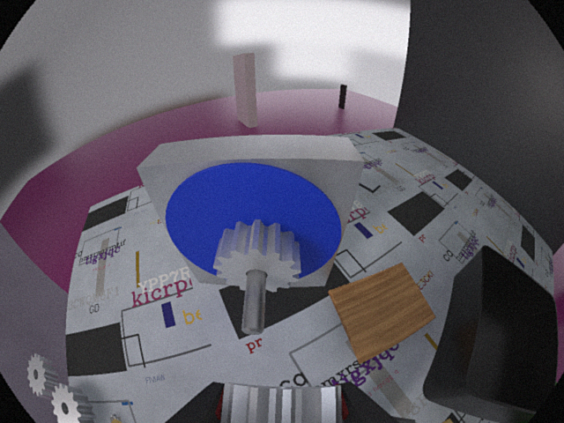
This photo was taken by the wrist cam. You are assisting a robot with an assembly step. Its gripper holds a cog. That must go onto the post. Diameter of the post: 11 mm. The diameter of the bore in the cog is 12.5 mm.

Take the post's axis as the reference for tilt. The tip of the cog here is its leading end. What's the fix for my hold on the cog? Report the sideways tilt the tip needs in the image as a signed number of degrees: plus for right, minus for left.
-2°

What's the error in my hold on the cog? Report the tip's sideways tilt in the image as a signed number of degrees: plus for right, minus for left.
2°

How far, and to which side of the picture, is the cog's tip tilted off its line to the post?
2° to the right

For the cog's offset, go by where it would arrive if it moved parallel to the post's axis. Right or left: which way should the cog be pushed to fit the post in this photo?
It should be pushed to the left.

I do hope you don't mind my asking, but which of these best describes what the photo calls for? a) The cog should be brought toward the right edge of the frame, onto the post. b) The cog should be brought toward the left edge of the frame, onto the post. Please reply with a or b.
b

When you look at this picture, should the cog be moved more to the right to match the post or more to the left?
left
